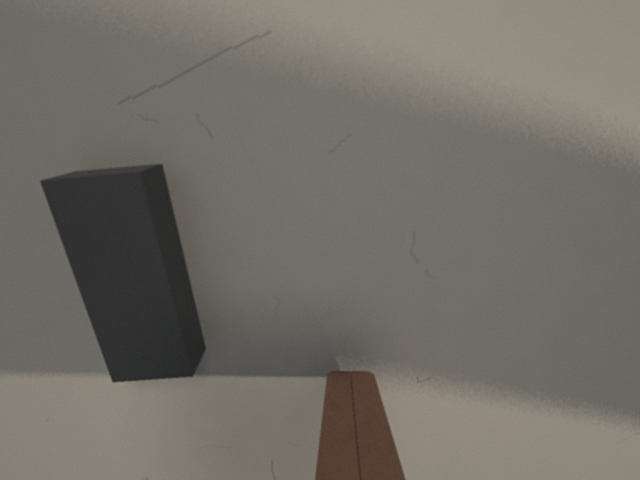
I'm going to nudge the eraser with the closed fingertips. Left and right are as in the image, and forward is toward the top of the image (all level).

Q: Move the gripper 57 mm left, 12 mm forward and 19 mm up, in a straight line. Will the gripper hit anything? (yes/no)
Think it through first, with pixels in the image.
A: Path of the gripper's tip: (348, 380) to (106, 398)
Height above the table: 6 mm to 25 mm
Nothing is in the way.
Answer: no
